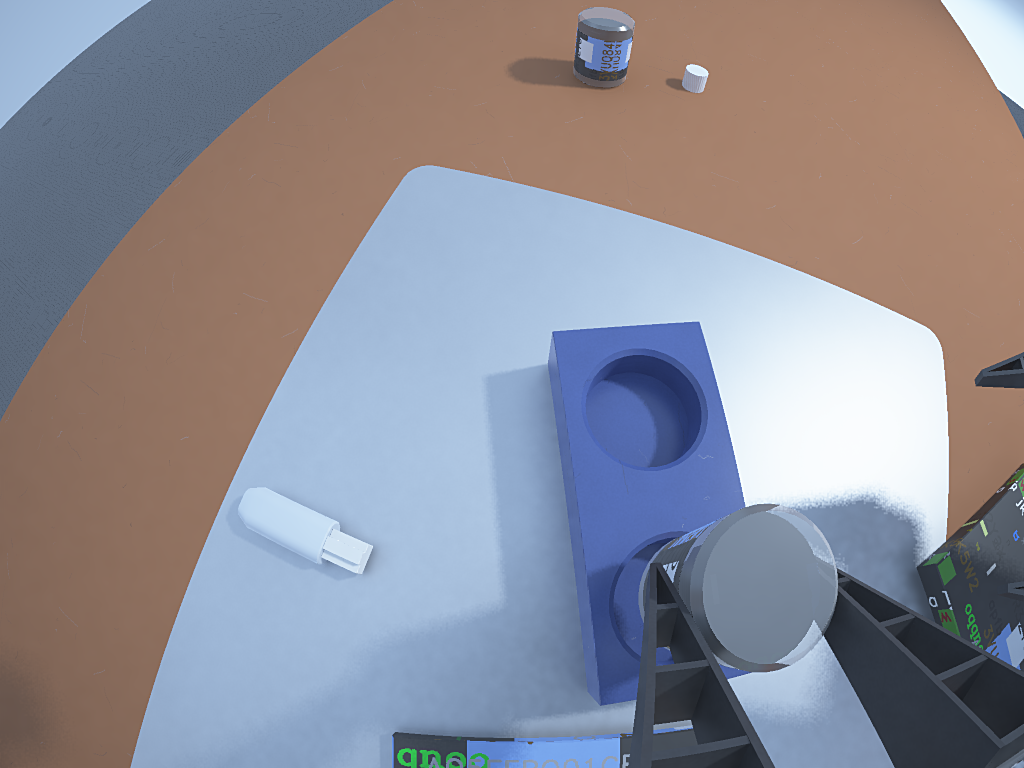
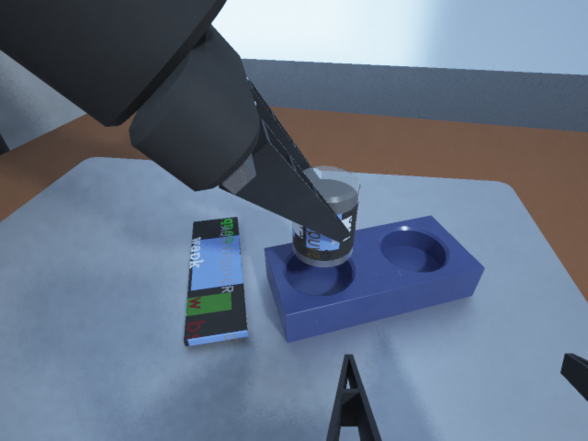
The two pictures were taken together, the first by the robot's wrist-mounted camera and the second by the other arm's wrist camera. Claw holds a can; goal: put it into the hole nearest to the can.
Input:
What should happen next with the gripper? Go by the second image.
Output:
It's lined up and straight, so push it straight in.
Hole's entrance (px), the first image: (679,601)
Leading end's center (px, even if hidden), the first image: (696,594)
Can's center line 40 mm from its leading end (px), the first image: (757,588)
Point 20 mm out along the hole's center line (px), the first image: (701,600)
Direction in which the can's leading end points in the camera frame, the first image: [0.01, 0.41, 0.91]
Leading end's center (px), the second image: (322,248)
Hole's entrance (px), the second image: (319,268)
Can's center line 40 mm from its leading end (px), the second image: (325,192)
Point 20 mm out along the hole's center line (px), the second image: (320,244)
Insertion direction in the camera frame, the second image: [0.02, 0.79, 0.61]
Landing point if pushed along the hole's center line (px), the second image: (321,267)
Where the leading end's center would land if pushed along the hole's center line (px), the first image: (679,596)
